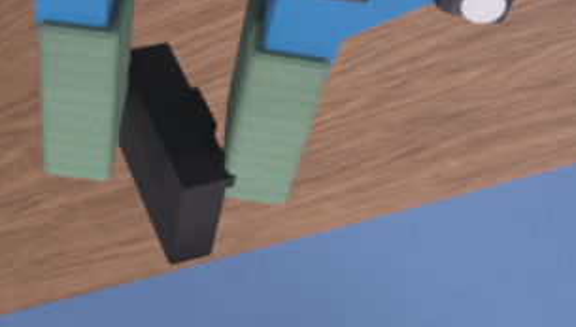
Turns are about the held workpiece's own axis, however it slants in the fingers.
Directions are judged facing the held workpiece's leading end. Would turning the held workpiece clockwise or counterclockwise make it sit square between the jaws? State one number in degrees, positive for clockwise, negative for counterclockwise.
-26
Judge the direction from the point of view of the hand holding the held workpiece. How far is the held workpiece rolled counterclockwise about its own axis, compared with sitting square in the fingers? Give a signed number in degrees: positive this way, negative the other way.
+26
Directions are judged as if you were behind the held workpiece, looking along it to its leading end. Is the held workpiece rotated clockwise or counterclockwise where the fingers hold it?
counterclockwise
